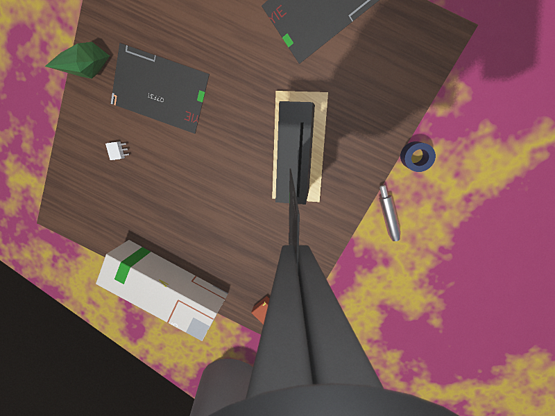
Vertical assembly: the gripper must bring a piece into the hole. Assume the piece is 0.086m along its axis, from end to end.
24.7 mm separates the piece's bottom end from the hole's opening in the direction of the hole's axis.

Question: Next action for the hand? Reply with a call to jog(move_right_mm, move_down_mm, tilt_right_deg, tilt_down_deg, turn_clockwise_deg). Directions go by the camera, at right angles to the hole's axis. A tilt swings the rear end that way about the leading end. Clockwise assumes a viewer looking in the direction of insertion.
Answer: jog(4.5, -28.3, -9, -3, 2)
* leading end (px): (289, 206)
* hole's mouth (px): (299, 161)
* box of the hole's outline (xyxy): [296, 123, 303, 196]
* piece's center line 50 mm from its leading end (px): (293, 237)
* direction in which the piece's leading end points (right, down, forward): [0.00, -0.34, 0.94]
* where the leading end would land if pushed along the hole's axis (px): (293, 198)
